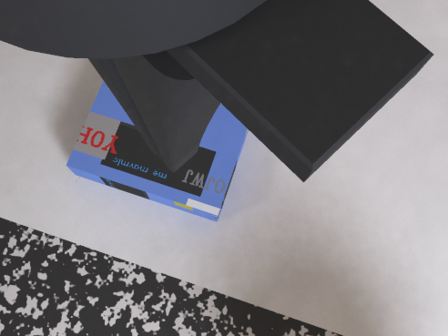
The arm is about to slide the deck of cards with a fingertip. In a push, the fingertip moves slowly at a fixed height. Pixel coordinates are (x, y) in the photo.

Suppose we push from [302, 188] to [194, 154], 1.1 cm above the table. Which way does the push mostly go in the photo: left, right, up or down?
left

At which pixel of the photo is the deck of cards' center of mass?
[162, 144]

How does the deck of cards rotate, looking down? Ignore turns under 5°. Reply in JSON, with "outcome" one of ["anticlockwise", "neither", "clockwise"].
{"outcome": "neither"}
